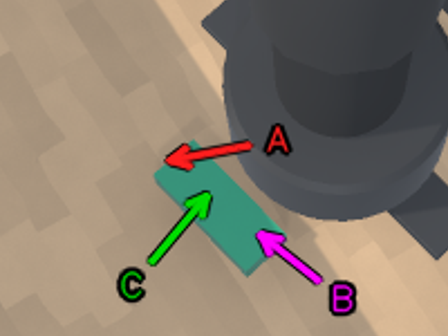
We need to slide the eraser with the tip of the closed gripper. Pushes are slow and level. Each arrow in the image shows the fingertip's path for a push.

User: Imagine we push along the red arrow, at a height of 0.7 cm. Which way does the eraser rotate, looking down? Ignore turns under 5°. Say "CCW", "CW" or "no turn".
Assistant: CCW
